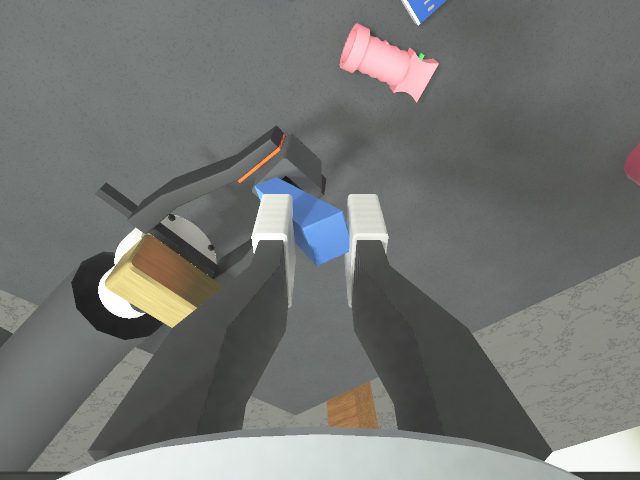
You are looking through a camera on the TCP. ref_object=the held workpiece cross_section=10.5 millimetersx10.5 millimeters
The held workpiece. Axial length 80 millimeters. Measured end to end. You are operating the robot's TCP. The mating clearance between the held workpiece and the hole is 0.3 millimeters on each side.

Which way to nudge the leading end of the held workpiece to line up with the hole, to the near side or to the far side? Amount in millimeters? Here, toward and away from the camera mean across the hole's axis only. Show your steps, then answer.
Tip at (269, 192), hole at (286, 190)
Gap along the axis ≈ 8.0 mm
Pushed straight in, it lands at (271, 184)
Its miss has a component of 3.3 px to the near side
Scale that way ≈ 1.88 px/mm
Offset = 3.3 / 1.88 = 1.8 mm
So: far side, 1.8 mm

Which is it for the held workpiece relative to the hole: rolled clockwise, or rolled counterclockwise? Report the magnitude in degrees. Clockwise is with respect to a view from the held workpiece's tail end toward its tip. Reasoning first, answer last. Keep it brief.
Across its tip, its midline runs from (259, 196) to (279, 188)
Matched to the hole, that would run from (262, 200) to (276, 183)
So it's rolled about 29° clockwise
So: clockwise, 29°

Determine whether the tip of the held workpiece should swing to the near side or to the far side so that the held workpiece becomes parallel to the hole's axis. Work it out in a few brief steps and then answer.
Tip at (269, 192)
50 mm back along its center line: (298, 214)
If it were straight, that would be at (251, 264)
The difference has a component of 48.5 px to the near side
At about 2.44 px/mm, that's 48.5 / 2.44 = 19.9 mm
Its tail end leans asin(19.9 / 50) = 23° that way, so its tip points to the far side
So: near side

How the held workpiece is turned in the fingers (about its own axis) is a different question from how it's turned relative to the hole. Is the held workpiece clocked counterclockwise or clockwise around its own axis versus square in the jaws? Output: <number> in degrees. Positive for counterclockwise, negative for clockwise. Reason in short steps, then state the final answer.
Across its tip, its midline runs from (259, 196) to (279, 188)
Square in the fingers, that would run from (258, 192) to (280, 191)
So it's rolled about 19° counterclockwise
So: 19

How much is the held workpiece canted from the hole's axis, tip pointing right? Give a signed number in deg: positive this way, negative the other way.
-13

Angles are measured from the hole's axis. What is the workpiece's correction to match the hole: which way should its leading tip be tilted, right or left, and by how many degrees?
Right, 13 degrees

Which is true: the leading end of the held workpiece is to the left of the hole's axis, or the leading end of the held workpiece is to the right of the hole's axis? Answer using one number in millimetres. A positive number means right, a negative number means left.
-7.5

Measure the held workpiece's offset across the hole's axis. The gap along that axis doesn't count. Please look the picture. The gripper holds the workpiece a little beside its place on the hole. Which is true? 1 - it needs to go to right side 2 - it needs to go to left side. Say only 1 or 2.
1

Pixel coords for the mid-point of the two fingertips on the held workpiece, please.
(320, 230)

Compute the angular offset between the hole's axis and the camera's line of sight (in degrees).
29°

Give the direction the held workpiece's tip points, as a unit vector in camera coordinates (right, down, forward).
[-0.31, -0.27, 0.91]

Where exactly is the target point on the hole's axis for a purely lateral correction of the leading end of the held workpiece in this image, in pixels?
(285, 199)
